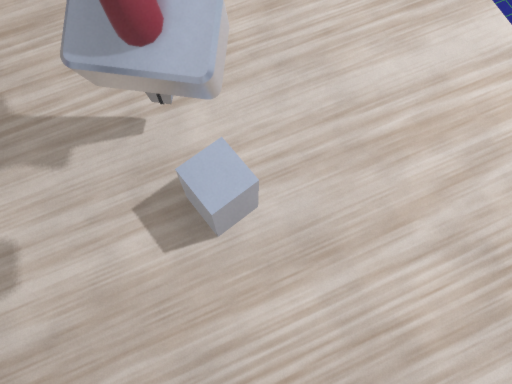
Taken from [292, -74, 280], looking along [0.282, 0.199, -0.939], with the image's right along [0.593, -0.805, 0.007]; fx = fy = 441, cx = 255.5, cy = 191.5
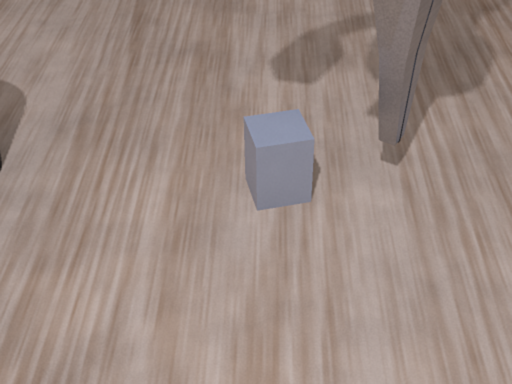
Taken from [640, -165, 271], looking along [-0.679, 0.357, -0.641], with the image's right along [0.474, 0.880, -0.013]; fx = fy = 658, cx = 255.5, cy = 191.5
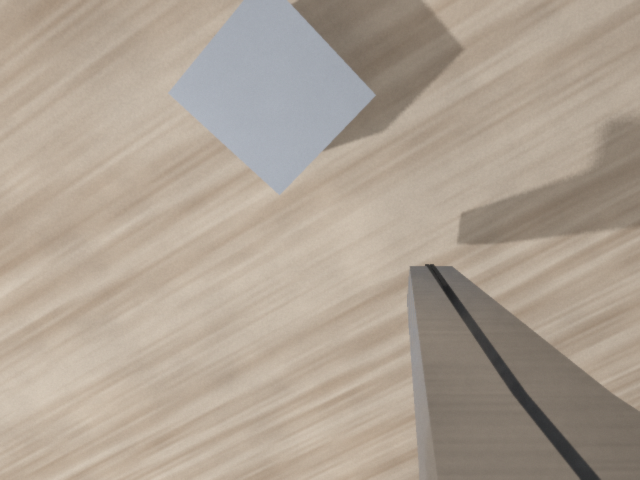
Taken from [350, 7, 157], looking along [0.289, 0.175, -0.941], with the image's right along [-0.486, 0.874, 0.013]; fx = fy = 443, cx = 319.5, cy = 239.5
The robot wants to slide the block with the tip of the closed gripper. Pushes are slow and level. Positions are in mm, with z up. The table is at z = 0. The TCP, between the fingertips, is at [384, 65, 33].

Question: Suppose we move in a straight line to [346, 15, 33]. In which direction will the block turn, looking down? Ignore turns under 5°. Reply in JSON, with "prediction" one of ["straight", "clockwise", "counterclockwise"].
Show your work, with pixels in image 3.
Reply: The push goes from [427, 280] to [348, 83].
In image 3, it goes mostly up.
The center of mass is at [279, 91].
The push's line passes right of the center of mass.
Pushing up, right of the center of mass, turns it counterclockwise.
Answer: {"prediction": "counterclockwise"}

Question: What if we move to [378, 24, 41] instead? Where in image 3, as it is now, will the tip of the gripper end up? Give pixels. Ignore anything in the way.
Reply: [320, 209]
